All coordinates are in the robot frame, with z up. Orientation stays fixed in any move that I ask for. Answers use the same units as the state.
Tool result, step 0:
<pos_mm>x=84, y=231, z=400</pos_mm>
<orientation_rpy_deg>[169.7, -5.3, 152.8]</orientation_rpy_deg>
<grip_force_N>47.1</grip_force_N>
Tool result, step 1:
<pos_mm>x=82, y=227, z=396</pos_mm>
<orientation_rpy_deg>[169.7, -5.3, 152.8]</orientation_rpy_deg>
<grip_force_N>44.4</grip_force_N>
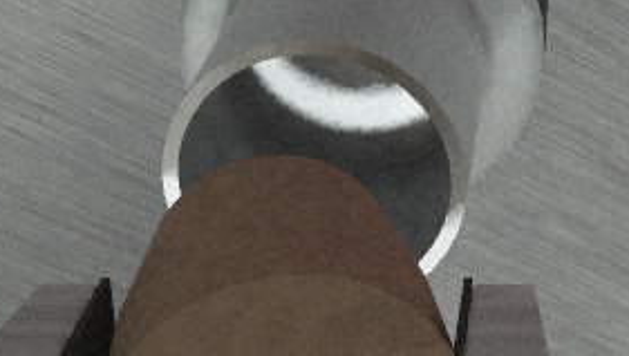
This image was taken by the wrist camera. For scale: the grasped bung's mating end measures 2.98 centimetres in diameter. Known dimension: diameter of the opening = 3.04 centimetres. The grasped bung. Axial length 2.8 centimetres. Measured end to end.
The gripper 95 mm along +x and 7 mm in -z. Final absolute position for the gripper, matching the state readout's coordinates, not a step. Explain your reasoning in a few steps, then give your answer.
Now at x=82, y=227, z=396
Move by x=95, y=0, z=-7
x: 82 + 95 = 177
y: 227 + 0 = 227
z: 396 - 7 = 389
Final answer: x=177, y=227, z=389
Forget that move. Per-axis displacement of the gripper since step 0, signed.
x=-2, y=-4, z=-4
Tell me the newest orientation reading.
[169.7, -5.3, 152.8]
